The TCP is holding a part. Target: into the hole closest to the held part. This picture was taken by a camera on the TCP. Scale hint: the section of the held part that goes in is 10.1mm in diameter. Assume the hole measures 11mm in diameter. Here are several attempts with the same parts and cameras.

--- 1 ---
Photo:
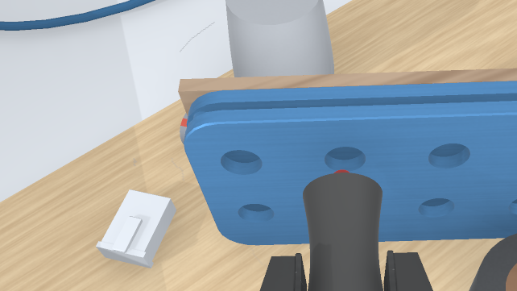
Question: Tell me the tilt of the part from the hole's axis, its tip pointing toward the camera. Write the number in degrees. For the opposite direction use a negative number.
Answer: 0

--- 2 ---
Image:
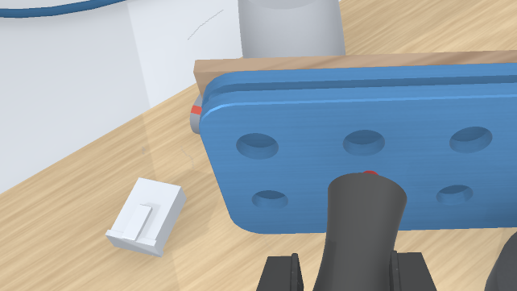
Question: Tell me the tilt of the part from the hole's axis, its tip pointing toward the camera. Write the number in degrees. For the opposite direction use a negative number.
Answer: -1
